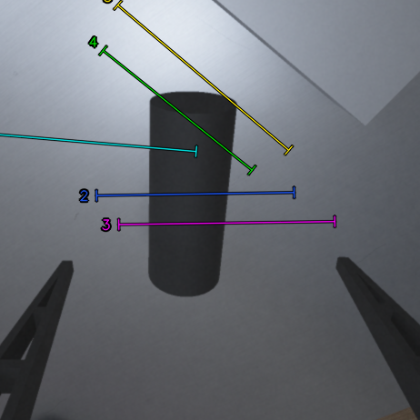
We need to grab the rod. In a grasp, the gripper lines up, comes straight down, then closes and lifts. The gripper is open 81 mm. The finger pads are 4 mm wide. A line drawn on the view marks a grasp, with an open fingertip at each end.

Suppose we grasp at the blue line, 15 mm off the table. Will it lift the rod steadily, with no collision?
Yes.
